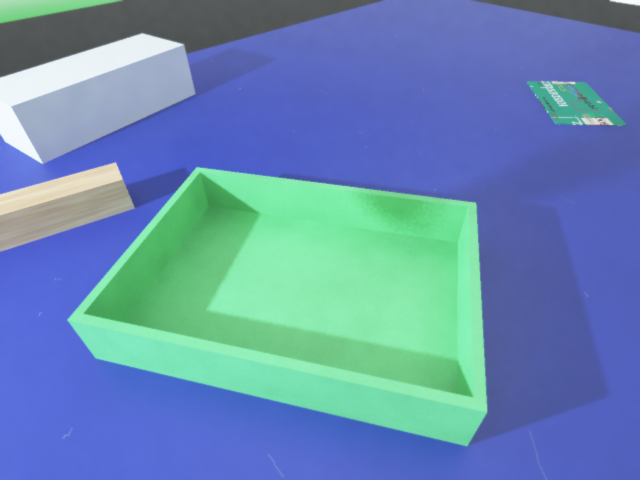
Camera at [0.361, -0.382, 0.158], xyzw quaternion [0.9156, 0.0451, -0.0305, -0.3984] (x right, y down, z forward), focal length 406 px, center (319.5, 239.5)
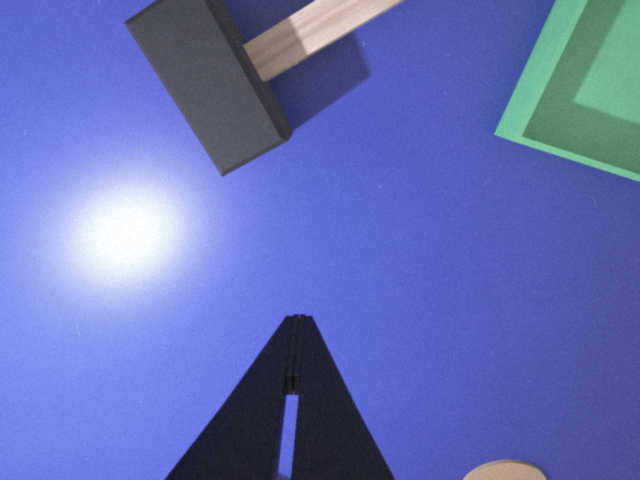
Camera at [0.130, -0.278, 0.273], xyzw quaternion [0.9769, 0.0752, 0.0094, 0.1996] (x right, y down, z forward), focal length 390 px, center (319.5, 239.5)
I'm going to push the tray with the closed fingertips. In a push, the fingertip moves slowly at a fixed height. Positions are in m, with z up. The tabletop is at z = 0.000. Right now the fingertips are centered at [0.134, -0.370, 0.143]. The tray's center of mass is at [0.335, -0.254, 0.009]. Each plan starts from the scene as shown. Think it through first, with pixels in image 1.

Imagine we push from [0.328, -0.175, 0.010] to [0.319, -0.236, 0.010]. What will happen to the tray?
Center of mass: [301, 282]
Path: [307, 185] to [276, 252]
Looking along the push, its line passes 0.018 m right of the center of mass.
Pushing on the right turns it counterclockwise.
Answer: It slides, and turns counterclockwise by about 20° (seen from above).

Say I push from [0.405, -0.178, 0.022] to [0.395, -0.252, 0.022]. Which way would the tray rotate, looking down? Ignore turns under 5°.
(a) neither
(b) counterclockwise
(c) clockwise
Center of mass: [301, 282]
Path: [437, 177] to [431, 269]
Looking along the push, its line passes 0.059 m left of the center of mass.
Pushing on the left turns it clockwise.
Answer: c

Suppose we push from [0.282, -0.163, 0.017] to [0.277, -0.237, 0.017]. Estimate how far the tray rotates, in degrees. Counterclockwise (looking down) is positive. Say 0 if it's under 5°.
Center of mass: [301, 282]
Path: [239, 161] to [194, 239]
Looking along the push, its line passes 0.059 m right of the center of mass.
Pushing on the right turns it counterclockwise.
Answer: 24

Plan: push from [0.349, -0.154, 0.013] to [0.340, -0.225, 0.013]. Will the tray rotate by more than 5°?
Center of mass: [301, 282]
Path: [344, 164] to [317, 236]
Looking along the push, its line passes 0.001 m left of the center of mass.
That leaves almost no lever to turn it.
Answer: No.

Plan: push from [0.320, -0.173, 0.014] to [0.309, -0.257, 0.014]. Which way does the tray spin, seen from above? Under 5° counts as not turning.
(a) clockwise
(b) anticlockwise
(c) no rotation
Center of mass: [301, 282]
Path: [295, 177] to [245, 276]
Looking along the push, its line passes 0.025 m right of the center of mass.
Pushing on the right turns it counterclockwise.
Answer: b

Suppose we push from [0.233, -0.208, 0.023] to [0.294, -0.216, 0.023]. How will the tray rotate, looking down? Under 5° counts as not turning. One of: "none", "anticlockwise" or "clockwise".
Center of mass: [301, 282]
Path: [134, 192] to [234, 207]
Looking along the push, its line passes 0.032 m left of the center of mass.
Pushing on the left turns it clockwise.
Answer: clockwise

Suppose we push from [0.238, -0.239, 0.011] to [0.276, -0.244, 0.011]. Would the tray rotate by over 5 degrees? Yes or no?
Center of mass: [301, 282]
Path: [123, 245] to [190, 257]
Looking along the push, its line passes 0.001 m left of the center of mass.
That leaves almost no lever to turn it.
Answer: No
